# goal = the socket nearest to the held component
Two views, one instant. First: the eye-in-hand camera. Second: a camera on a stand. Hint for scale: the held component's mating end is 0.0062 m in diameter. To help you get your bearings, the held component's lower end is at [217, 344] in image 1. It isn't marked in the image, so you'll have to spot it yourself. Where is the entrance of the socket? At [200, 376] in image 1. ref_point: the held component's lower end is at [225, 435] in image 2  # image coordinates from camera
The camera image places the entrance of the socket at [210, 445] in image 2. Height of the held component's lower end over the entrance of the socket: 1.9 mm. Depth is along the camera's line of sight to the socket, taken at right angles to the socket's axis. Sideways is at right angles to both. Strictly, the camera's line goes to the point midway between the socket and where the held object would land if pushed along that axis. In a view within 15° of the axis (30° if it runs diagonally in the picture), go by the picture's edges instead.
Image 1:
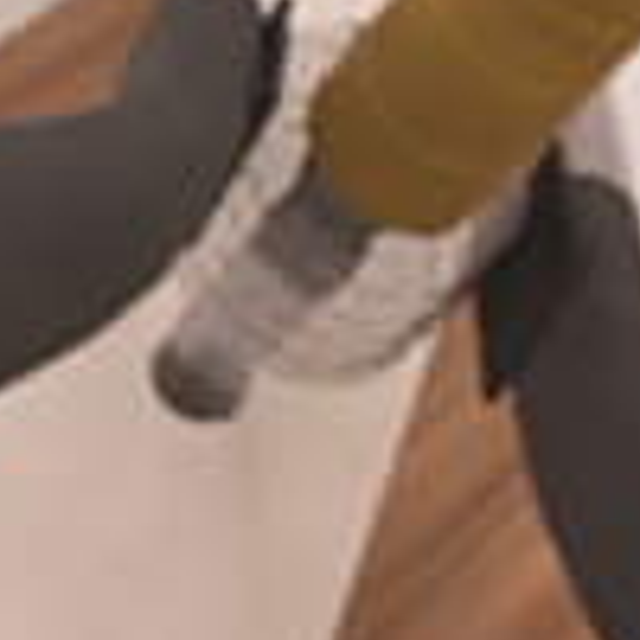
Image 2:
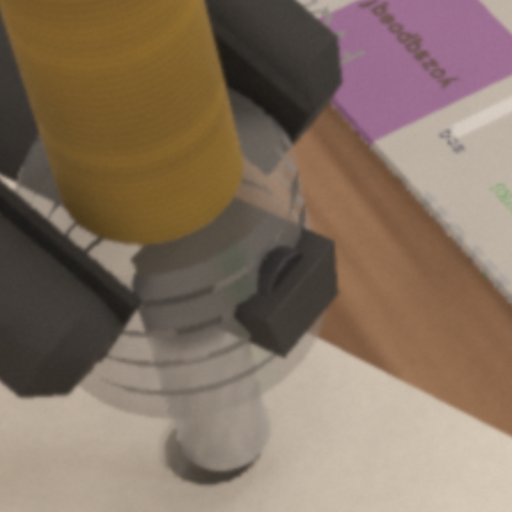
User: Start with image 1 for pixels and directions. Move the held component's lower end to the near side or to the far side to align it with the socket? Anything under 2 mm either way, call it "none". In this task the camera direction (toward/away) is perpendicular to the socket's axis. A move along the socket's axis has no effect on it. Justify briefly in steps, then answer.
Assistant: Image 1: tip at [217, 344], socket at [200, 376]
Image 2: tip at [225, 435], socket at [210, 445]
Let g be the gap along the axis, d the offset away from image 1's camera, and s the offset to the right in image 1
s ≈ -0.3 mm
In image 1 it looks 2.3 mm out along the axis: 0.56 g + 0.83 d = 2.3
In image 2 it looks 0.5 mm out along the axis: 0.66 g - 0.63 d - 0.41 s = 0.5
Solving: g = 2.0 mm, d = 1.5 mm
Final answer: none
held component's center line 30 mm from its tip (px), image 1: [435, 104]
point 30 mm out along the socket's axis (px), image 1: [386, 119]
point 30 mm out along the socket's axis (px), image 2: [148, 120]
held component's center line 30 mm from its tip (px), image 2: [136, 122]
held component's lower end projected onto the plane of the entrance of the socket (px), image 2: [228, 453]
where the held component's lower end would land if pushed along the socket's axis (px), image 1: [207, 358]
